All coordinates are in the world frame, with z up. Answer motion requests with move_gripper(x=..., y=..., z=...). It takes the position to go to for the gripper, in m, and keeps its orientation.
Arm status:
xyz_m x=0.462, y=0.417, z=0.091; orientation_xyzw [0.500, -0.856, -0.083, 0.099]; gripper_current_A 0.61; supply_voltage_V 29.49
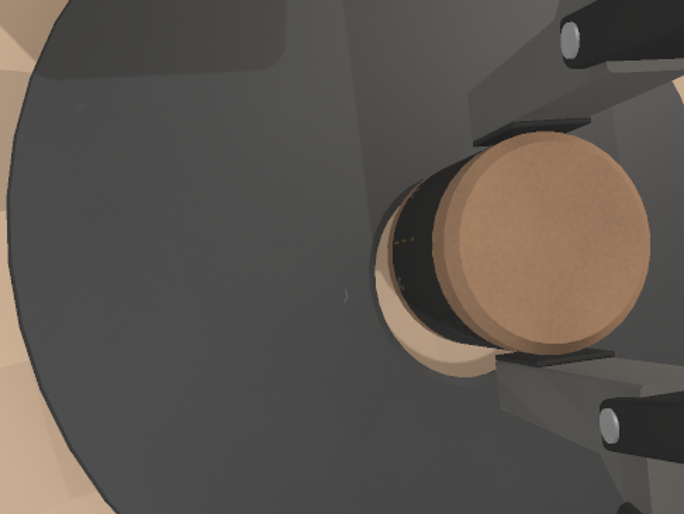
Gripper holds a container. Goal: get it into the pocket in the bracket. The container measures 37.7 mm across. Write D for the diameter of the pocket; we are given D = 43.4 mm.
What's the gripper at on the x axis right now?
0.462 m
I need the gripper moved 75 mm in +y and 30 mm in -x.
move_gripper(x=0.432, y=0.492, z=0.091)
